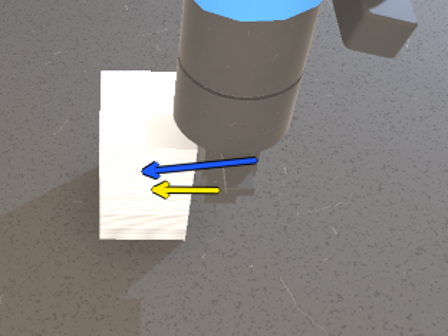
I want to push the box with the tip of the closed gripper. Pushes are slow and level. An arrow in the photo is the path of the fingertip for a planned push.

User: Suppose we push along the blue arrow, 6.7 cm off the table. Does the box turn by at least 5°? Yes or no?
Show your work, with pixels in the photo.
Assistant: The push goes from (254, 160) to (144, 171).
In the photo, it goes mostly left.
The center of mass is at (144, 157). Projected to the push's height, it's at (145, 133).
The push's line passes below the center of mass.
Pushing left, below the center of mass, turns it clockwise.
Answer: Yes
